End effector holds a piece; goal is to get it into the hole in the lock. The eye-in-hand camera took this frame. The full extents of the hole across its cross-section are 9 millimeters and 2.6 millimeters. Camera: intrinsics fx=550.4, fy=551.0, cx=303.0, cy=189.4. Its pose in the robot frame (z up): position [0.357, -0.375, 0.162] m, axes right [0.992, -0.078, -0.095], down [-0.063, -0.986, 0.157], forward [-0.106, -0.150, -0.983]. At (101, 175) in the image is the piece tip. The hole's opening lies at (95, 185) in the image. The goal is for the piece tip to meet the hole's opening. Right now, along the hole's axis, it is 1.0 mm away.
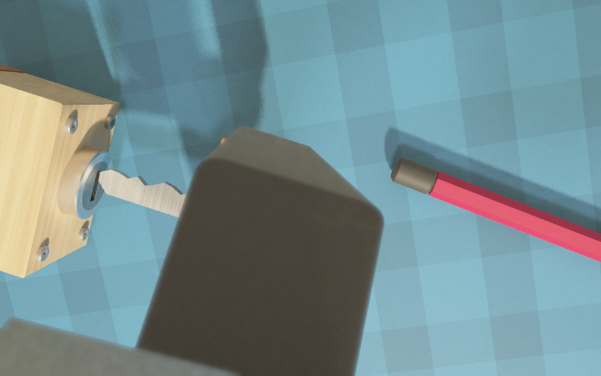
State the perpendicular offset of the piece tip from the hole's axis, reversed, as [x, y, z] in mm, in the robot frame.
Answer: [-1.2, -3.1, -0.2]
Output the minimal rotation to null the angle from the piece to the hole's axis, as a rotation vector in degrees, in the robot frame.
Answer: [2, 5, -2]
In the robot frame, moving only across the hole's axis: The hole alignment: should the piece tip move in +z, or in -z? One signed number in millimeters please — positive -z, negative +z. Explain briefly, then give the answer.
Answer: Move down in the image ≈ 3.1 mm, along [-0.35, -0.89, 0.27]
Move away from the camera ≈ 1.1 mm, along [-0.10, -0.26, -0.96]
z: 3.1 × 0.27 + 1.1 × -0.96 = -0.2 mm
Final answer: 0.2
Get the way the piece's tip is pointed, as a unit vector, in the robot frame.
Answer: [-0.94, 0.34, -0.10]
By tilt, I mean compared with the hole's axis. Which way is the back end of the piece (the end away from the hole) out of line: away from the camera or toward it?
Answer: Toward it
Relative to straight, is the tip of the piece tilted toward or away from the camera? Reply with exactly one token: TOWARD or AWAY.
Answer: AWAY
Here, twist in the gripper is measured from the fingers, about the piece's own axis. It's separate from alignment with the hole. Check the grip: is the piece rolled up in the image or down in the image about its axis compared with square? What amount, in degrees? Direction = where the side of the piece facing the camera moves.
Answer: 10° up
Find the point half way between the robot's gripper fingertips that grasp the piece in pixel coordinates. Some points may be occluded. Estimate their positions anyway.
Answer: (244, 213)
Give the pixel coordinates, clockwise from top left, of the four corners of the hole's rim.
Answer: (97, 171), (101, 170), (94, 200), (89, 201)
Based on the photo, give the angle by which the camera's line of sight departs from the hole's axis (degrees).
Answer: 68
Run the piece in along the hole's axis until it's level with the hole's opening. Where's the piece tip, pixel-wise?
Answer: (97, 174)
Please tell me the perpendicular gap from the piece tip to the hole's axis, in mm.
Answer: 3.3
